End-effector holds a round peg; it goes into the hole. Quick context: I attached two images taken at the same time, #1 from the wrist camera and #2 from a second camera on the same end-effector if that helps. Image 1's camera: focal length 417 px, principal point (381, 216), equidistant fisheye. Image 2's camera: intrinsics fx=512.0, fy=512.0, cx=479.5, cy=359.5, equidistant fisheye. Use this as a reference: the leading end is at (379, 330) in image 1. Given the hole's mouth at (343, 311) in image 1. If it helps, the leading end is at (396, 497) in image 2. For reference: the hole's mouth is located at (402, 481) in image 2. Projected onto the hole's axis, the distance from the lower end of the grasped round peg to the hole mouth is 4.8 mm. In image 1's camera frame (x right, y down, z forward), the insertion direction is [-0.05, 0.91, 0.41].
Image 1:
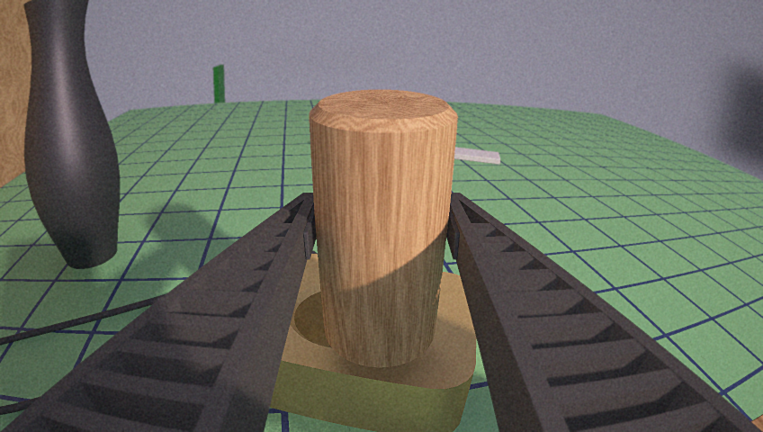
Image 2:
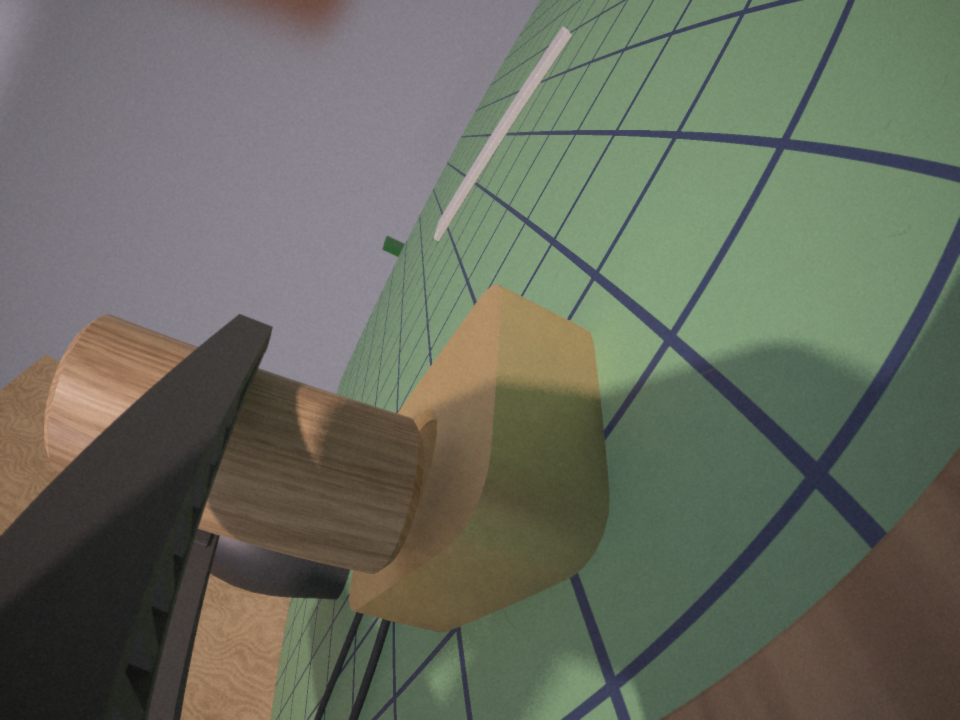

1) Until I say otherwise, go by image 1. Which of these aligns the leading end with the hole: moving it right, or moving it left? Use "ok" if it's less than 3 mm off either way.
left
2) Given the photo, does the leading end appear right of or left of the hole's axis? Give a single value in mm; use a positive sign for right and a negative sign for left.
11.1
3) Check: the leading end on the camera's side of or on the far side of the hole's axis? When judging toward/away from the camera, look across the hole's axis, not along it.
camera's side
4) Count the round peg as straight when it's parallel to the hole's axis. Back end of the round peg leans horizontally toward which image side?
Left
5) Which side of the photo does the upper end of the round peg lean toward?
The left.
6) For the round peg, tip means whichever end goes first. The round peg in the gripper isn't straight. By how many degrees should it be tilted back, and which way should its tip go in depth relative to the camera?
4.5°, tip toward the camera
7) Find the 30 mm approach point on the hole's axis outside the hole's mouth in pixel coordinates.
(344, 227)
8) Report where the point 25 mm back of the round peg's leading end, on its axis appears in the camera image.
(380, 260)
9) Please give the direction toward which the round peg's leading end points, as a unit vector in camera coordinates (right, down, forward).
[-0.01, 0.88, 0.48]
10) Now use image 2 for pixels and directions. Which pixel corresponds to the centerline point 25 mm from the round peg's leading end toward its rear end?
(271, 462)
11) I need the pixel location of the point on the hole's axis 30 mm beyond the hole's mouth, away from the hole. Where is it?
(280, 434)
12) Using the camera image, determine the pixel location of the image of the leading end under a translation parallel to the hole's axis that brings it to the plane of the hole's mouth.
(419, 504)
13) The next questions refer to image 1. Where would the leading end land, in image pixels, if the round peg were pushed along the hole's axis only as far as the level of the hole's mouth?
(378, 343)
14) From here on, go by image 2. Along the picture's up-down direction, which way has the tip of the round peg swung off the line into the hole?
Upward
